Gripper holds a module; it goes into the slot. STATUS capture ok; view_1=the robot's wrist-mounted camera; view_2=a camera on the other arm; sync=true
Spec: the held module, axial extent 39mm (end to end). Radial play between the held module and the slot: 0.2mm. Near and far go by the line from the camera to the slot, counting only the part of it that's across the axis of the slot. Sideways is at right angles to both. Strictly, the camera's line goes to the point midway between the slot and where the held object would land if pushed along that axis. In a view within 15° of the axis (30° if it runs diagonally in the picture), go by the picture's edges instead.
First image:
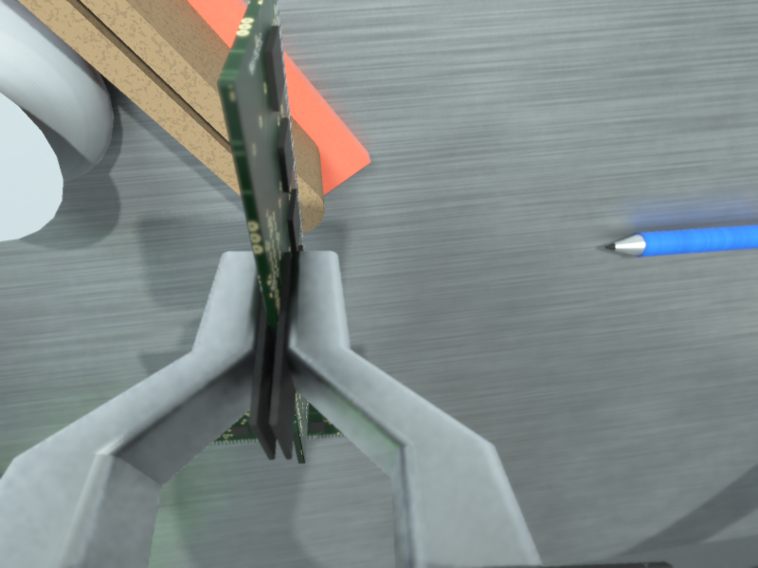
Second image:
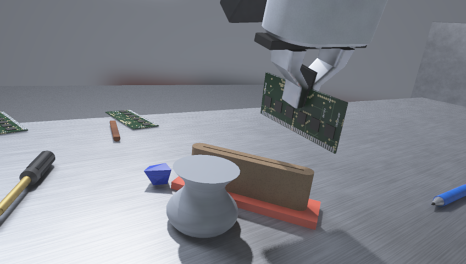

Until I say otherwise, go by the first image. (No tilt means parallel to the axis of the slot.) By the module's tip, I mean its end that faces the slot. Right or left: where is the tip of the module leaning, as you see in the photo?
right

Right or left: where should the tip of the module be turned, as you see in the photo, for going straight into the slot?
left

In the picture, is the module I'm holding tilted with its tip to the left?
No

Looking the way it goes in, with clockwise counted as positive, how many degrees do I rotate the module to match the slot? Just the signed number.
-37

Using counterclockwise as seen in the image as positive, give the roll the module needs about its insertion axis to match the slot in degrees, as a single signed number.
37

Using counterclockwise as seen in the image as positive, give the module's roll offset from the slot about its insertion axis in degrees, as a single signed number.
-37

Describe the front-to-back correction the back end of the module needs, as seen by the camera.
Leaning toward the camera

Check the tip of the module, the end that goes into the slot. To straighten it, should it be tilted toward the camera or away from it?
Away from it

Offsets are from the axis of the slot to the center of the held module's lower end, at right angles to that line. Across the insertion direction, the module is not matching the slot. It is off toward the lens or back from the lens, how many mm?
Back from the lens, 5 mm.

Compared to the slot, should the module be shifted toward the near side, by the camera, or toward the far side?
Toward the near side, 5 mm.

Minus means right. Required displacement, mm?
31 mm

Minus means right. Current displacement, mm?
-31 mm
